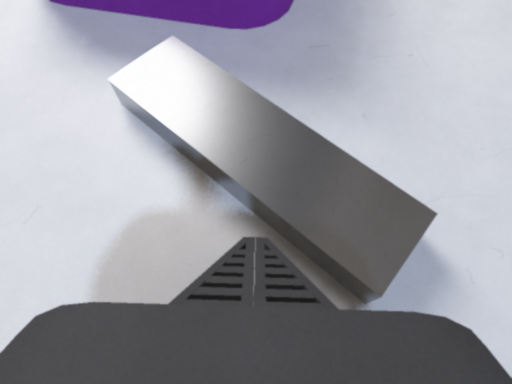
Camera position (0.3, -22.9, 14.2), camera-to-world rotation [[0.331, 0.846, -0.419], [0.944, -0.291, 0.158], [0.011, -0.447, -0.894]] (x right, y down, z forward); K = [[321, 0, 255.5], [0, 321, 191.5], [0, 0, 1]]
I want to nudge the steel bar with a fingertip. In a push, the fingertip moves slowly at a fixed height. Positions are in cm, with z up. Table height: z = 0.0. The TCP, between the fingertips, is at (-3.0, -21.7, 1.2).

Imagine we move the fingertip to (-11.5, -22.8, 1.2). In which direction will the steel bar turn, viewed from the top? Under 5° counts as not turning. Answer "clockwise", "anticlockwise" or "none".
clockwise

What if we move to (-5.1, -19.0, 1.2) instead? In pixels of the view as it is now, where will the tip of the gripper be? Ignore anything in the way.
(295, 193)
